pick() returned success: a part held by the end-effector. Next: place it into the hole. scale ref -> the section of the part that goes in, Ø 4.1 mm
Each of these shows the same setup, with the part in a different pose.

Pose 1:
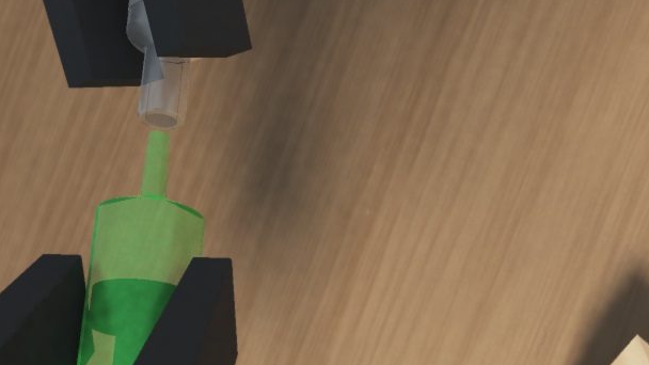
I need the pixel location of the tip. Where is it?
[159, 135]

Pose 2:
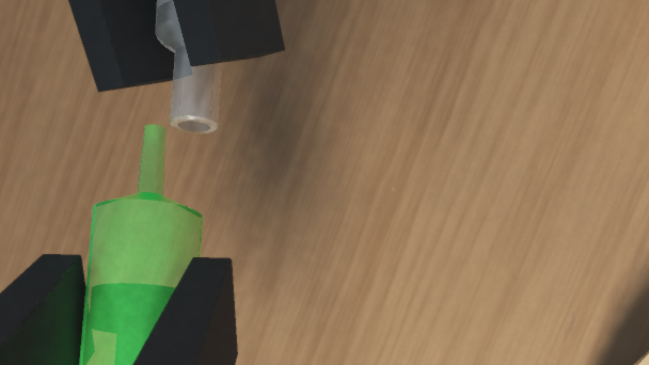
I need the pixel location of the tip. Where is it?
[155, 128]

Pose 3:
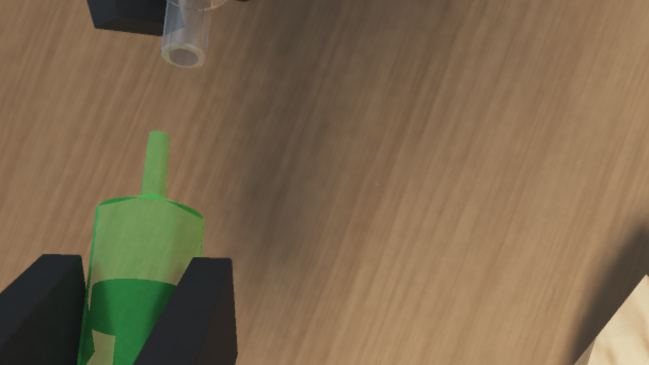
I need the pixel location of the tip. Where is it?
[159, 135]

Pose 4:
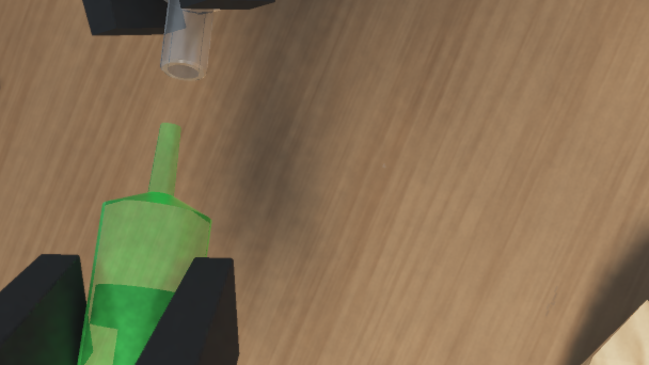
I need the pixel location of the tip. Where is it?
[170, 126]

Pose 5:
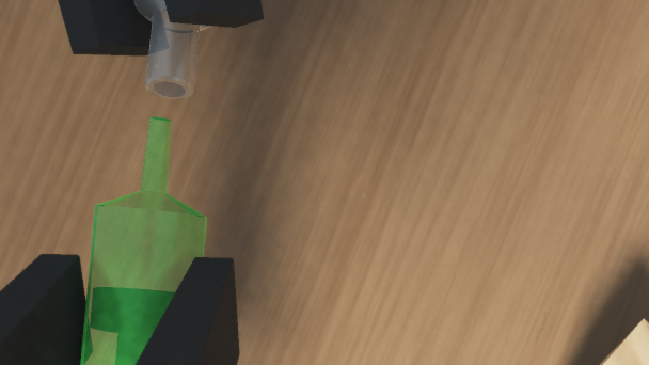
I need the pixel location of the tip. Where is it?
[160, 119]

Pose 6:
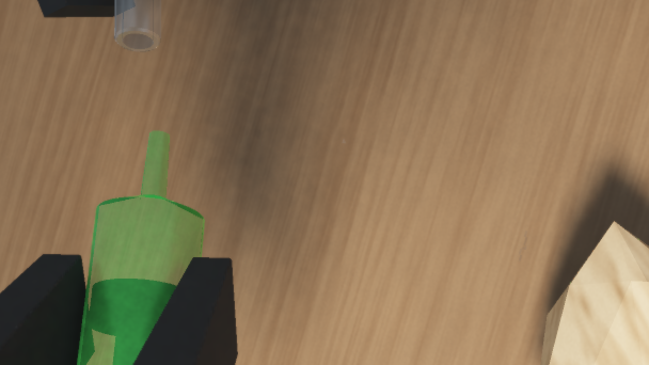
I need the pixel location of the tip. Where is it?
[159, 135]

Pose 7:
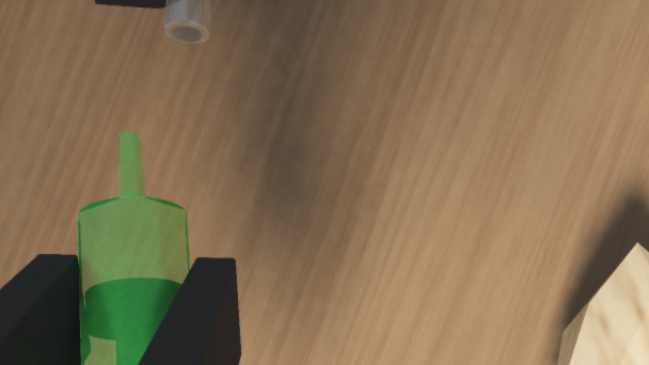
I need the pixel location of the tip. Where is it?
[129, 135]

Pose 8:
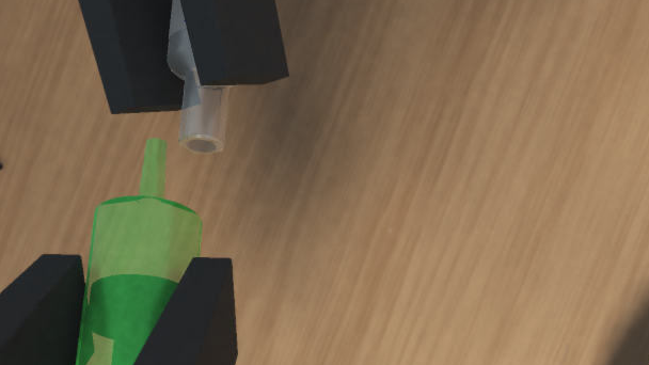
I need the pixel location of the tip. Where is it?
[156, 142]
